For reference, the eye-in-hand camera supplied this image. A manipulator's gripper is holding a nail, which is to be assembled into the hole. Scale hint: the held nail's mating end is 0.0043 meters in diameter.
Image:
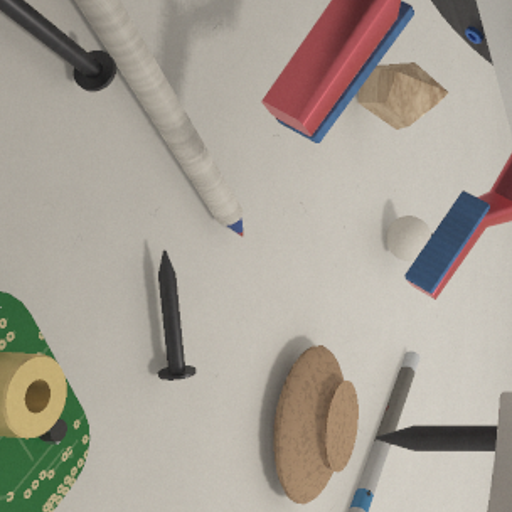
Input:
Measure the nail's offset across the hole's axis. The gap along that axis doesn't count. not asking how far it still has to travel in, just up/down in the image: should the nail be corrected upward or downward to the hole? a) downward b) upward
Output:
b
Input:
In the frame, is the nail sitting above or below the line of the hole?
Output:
Below
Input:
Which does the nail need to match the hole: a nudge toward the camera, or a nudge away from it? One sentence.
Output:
It needs a nudge toward the camera.
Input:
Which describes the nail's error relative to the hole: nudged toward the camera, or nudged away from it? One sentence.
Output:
It's nudged away from the camera.
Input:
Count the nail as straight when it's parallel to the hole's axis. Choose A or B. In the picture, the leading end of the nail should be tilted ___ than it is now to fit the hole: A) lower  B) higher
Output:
B
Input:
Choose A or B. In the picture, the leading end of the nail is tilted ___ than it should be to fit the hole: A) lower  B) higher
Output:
A
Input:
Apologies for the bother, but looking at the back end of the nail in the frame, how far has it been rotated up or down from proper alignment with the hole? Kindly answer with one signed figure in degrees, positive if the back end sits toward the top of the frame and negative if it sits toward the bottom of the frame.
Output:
+4°
